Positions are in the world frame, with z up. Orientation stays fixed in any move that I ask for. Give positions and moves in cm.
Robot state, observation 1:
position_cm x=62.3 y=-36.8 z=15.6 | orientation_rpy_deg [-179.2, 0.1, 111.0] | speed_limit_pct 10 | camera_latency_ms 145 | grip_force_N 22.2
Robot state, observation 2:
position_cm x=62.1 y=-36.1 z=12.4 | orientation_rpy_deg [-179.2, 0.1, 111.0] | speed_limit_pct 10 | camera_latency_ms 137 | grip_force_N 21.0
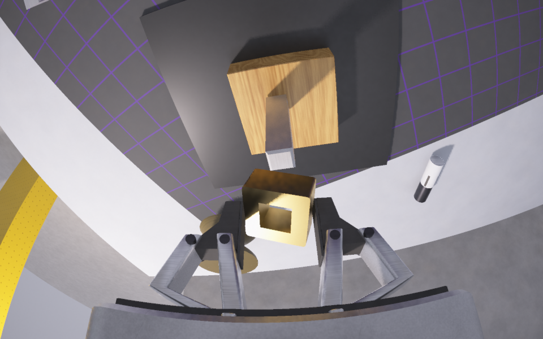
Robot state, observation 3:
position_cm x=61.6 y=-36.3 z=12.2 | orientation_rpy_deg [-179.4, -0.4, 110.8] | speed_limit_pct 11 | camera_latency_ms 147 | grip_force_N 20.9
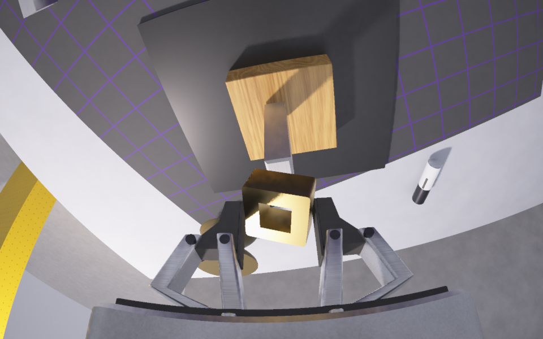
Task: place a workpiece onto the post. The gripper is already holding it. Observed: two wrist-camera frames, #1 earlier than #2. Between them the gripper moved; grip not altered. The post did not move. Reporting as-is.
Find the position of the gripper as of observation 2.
x=62.1 y=-36.1 z=12.4

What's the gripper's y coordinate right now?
-36.3

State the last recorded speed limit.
11%
